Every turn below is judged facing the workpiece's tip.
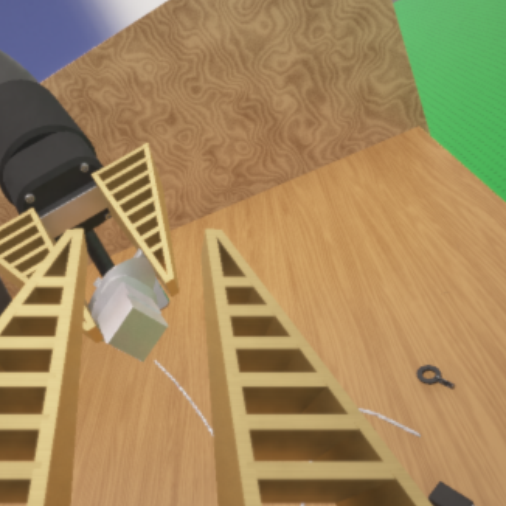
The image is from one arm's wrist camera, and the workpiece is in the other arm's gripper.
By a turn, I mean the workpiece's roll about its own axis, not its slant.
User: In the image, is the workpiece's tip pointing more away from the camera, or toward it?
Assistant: Toward
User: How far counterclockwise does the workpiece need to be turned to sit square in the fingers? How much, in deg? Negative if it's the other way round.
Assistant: -27
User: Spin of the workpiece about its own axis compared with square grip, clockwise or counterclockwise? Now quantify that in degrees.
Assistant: Counterclockwise, 27°
